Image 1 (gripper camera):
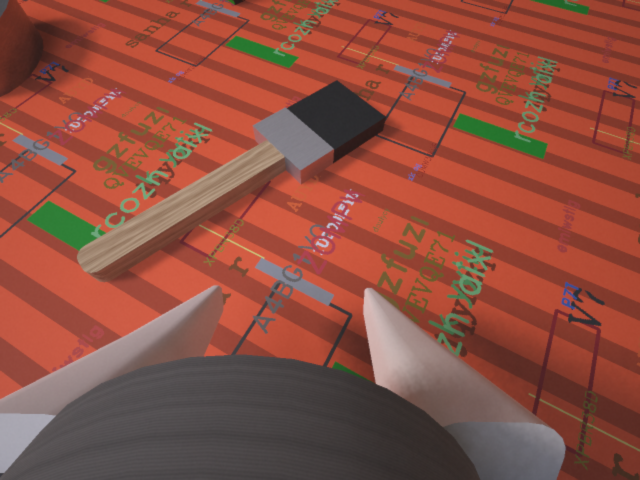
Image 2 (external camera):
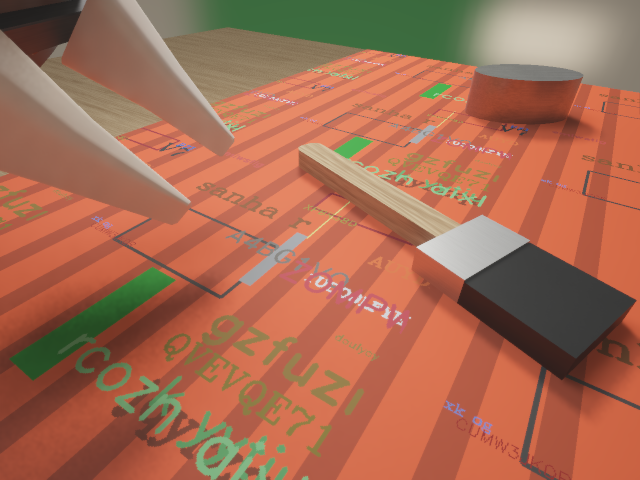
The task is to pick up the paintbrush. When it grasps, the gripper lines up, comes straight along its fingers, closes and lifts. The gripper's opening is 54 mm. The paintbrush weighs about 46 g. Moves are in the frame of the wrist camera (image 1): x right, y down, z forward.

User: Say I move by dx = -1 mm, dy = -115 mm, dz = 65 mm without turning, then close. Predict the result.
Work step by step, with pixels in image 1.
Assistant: Open fingertips: (253, 76) and (348, 77)
Their height above the table: 42 mm
Way in: clear.
Between the pads: nothing. They close 31 mm to the side of it.
Answer: The fingers miss it, and close on air.

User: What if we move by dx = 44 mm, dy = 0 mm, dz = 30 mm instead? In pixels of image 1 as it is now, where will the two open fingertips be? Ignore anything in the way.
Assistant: (333, 287) and (449, 289)

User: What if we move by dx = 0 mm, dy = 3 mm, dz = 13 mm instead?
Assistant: (231, 299) and (360, 301)

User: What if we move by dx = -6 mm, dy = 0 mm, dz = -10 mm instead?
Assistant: (198, 302) and (350, 305)

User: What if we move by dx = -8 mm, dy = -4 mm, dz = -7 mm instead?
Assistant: (196, 290) and (345, 293)

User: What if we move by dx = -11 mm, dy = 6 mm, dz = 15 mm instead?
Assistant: (207, 306) and (334, 308)

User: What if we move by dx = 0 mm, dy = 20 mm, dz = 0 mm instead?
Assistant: (222, 350) and (364, 352)

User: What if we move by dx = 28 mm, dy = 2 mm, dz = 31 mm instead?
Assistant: (301, 290) and (415, 292)

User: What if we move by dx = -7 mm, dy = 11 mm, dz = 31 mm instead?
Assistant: (226, 309) and (341, 311)
